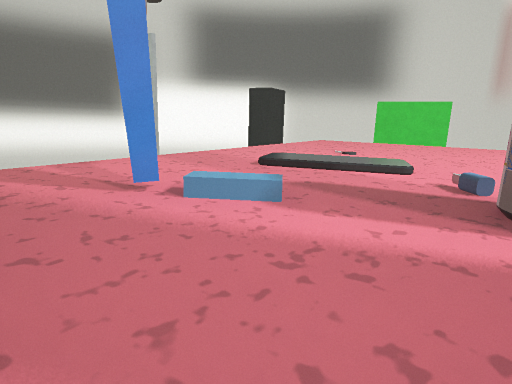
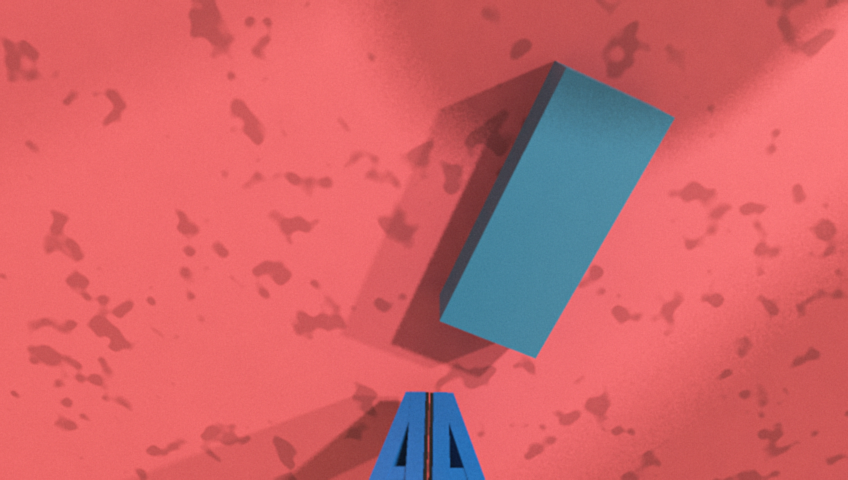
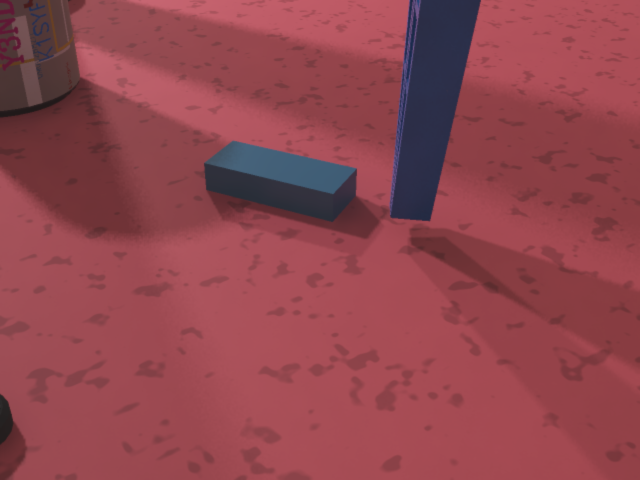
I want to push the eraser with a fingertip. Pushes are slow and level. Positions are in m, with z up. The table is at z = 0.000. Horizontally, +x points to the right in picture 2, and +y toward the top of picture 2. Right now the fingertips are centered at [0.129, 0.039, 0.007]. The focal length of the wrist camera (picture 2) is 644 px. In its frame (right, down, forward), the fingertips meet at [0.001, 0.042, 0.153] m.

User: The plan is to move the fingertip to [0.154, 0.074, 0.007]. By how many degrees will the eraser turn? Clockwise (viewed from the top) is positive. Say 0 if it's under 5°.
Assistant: -17
